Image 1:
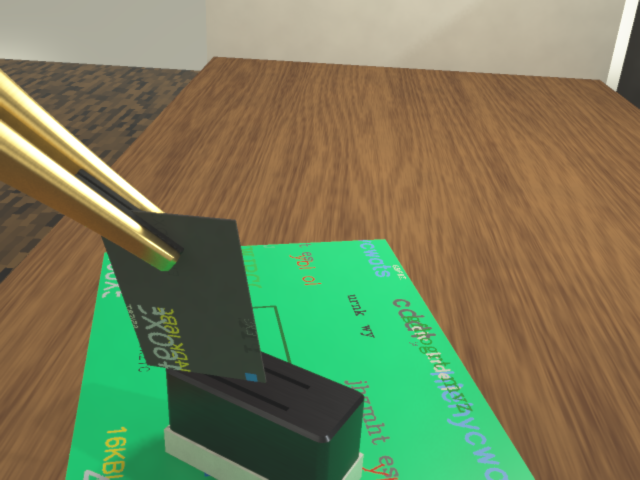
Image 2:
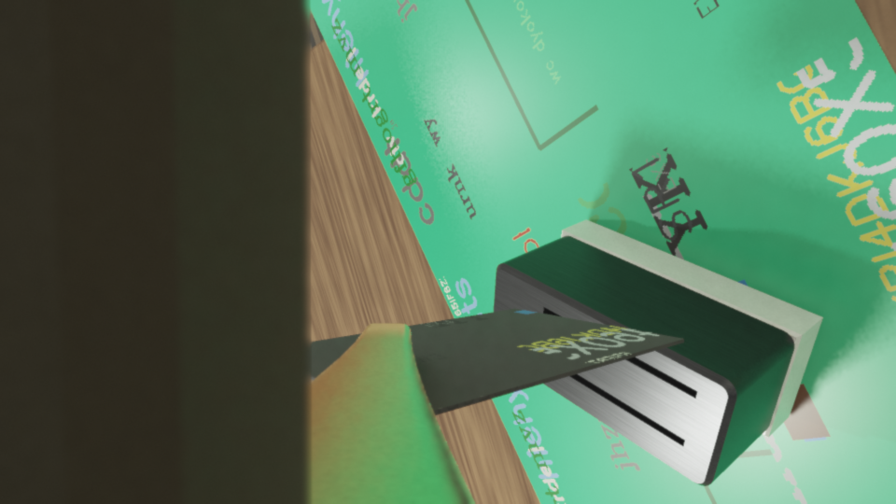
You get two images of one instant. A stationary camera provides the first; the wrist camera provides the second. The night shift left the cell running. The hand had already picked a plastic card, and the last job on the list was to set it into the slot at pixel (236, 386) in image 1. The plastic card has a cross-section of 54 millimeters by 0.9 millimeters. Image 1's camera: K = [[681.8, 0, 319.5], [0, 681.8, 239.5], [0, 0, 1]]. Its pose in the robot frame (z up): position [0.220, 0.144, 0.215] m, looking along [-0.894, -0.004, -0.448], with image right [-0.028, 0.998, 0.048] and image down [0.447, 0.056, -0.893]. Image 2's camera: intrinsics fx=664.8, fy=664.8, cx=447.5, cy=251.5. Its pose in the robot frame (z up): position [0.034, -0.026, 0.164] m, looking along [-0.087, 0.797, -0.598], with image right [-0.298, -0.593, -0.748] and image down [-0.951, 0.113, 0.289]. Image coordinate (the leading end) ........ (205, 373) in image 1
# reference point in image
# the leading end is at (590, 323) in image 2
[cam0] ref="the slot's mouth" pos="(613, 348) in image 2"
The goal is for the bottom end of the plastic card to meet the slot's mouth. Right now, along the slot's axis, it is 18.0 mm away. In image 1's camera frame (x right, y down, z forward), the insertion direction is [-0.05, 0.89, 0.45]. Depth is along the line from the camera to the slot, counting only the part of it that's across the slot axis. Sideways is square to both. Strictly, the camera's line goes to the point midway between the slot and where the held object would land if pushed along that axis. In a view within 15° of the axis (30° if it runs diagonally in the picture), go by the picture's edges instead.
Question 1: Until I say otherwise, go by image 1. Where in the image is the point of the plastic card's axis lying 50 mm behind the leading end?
(182, 288)

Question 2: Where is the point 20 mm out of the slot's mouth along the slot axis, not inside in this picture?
(236, 350)

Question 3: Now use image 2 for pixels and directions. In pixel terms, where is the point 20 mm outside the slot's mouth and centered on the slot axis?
(571, 375)

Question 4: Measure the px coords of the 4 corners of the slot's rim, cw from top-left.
(543, 306), (697, 391), (695, 399), (543, 313)

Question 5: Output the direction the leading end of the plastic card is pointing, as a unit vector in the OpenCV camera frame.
[0.73, -0.05, 0.69]

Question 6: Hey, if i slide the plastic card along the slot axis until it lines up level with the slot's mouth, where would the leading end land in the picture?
(629, 301)

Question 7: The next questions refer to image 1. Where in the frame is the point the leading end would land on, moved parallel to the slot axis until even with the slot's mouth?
(206, 406)

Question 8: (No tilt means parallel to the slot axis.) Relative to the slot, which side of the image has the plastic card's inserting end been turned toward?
Right

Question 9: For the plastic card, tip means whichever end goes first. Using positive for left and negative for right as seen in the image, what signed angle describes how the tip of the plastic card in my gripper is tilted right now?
-8.5°

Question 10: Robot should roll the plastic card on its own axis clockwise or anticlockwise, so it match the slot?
clockwise

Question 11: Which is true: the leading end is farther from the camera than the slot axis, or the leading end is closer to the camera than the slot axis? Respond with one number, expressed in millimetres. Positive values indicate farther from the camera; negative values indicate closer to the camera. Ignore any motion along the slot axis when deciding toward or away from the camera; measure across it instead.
-12.5

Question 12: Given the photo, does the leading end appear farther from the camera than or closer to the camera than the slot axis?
closer

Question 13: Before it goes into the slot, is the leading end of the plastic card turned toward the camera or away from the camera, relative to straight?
away

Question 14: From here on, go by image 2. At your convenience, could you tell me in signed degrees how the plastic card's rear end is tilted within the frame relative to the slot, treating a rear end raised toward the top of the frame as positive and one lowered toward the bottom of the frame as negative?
+9.8°
